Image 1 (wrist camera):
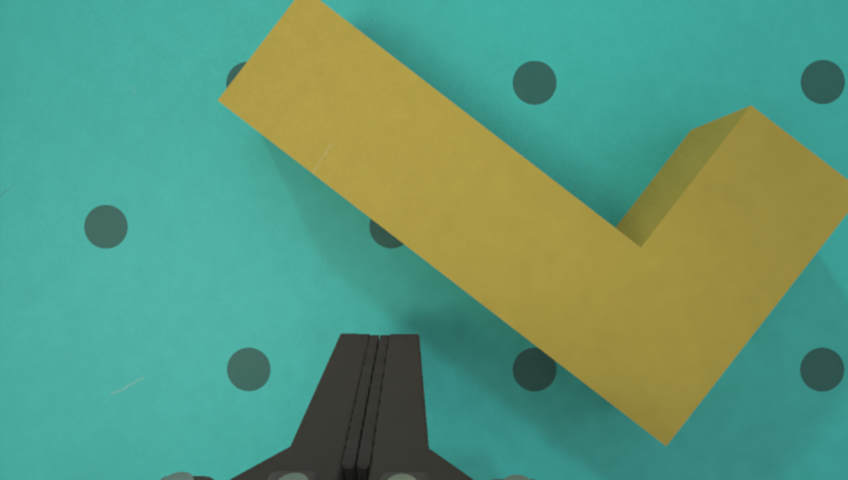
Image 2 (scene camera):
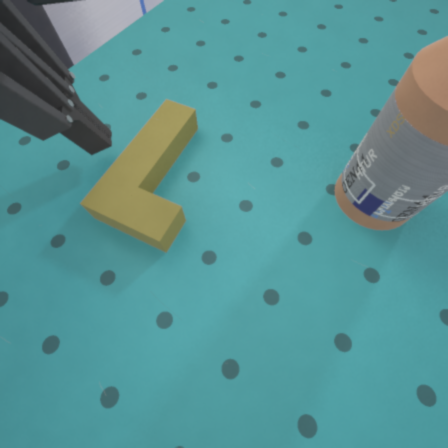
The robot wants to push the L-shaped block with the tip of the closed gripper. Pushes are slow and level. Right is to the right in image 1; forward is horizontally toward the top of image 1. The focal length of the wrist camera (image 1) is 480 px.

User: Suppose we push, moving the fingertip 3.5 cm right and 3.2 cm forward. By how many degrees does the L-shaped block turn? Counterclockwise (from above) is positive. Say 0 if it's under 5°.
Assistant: 0

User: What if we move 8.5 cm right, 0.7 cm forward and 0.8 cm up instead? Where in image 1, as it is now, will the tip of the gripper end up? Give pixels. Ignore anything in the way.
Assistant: (788, 350)

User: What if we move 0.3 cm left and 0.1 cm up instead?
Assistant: (364, 376)

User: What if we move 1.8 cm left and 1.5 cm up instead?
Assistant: (280, 396)
